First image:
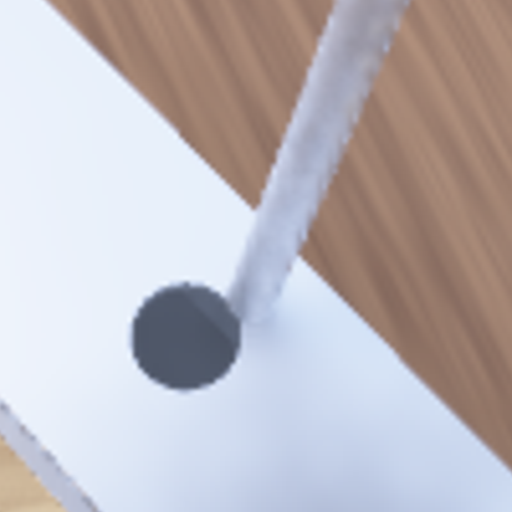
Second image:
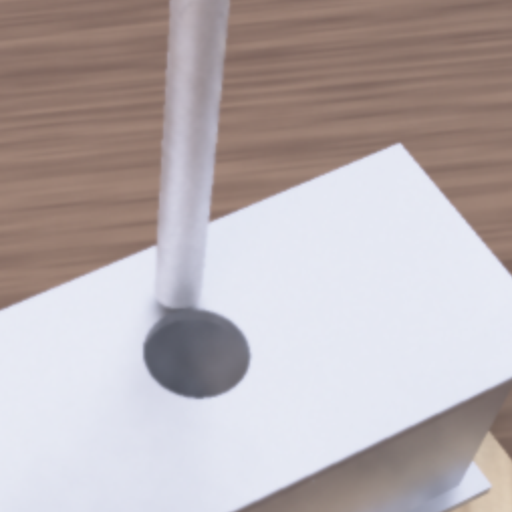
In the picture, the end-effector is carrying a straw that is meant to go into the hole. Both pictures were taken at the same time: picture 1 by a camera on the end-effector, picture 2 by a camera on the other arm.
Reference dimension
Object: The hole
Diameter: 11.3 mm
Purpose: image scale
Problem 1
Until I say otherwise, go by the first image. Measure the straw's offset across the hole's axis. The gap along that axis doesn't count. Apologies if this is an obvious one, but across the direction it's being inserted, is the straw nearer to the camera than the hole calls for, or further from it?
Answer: further
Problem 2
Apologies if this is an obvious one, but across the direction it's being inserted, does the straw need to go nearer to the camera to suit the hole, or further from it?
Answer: nearer
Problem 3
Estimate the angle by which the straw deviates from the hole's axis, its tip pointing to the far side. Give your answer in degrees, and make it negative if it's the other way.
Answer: -3
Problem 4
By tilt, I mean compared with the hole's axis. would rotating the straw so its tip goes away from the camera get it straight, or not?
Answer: yes
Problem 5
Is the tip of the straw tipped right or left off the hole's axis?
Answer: left
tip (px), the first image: (250, 299)
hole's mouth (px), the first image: (185, 336)
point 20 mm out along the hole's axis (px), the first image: (181, 271)
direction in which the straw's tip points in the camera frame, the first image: [-0.15, 0.49, 0.86]
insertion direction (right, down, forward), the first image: [-0.01, 0.45, 0.89]
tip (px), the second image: (177, 291)
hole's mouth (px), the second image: (196, 353)
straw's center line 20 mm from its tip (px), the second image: (189, 139)
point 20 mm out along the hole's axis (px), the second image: (216, 228)
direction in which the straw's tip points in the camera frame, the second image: [0.00, 0.59, 0.80]
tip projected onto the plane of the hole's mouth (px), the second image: (177, 296)
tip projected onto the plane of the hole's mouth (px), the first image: (250, 302)
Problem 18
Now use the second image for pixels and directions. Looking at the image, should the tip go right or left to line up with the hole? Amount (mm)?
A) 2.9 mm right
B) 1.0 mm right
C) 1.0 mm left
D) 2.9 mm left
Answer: A
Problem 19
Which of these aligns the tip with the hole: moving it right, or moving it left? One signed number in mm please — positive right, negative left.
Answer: 2.9
